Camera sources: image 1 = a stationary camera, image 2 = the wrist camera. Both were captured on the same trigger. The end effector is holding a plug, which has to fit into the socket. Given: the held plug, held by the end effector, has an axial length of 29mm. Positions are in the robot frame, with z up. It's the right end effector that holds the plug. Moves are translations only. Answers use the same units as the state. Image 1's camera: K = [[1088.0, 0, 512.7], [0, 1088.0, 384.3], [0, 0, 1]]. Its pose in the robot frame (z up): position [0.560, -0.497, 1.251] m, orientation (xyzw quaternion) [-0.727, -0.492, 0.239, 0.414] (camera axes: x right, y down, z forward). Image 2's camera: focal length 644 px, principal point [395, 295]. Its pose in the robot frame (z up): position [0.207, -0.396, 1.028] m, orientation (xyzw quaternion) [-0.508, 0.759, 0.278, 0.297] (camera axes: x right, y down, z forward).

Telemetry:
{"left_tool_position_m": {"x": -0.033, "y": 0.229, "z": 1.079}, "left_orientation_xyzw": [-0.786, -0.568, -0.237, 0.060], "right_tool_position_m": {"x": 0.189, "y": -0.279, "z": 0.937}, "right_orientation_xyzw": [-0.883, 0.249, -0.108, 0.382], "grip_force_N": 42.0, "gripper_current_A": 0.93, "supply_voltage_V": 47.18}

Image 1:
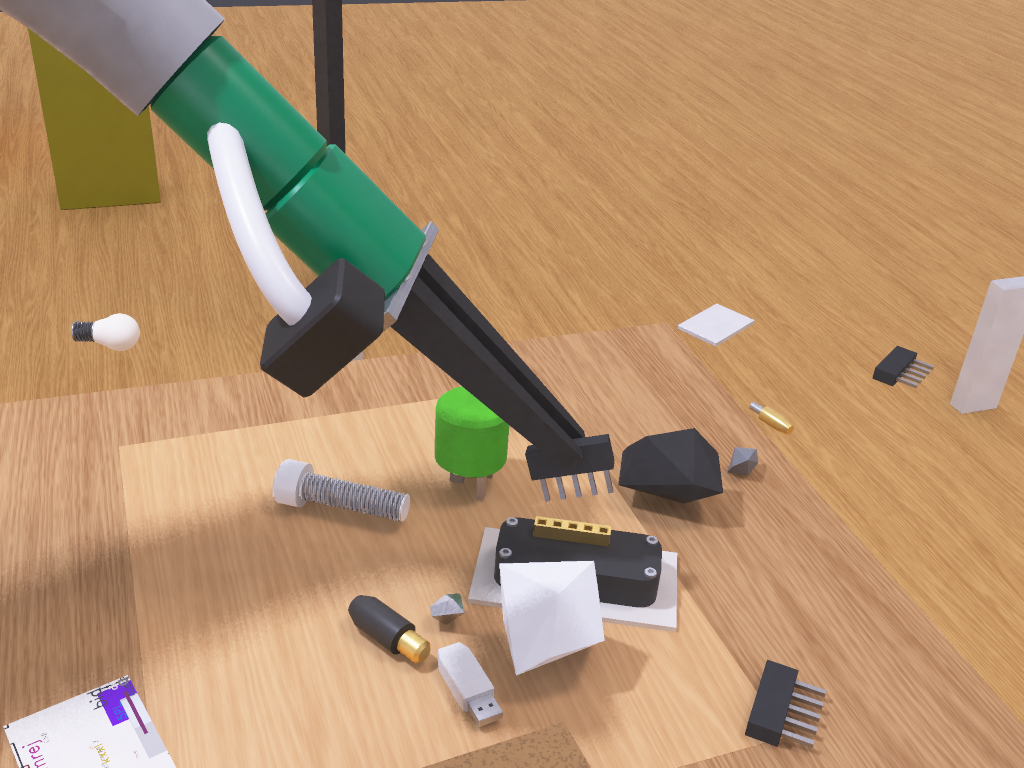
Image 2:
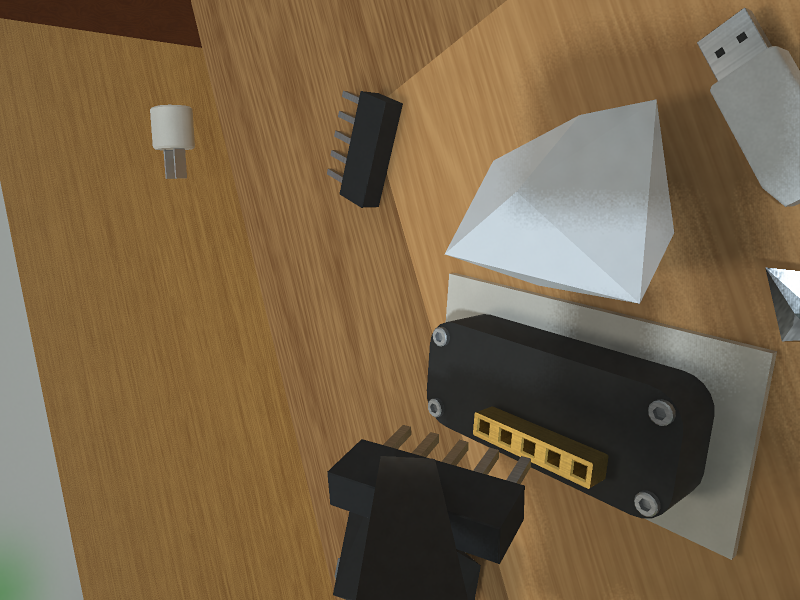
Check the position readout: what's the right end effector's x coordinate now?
0.189
